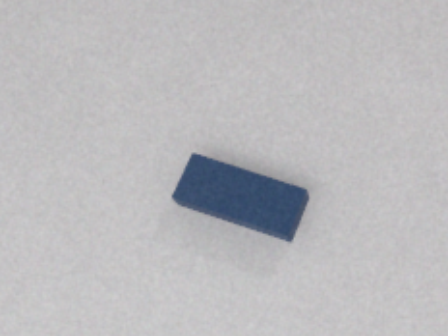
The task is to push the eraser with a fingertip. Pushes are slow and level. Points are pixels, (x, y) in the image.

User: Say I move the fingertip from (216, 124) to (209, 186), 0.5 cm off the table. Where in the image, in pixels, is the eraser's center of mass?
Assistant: (241, 197)

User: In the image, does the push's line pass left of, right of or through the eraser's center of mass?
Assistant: Left of it

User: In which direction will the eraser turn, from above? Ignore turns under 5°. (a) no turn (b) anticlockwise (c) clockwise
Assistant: b
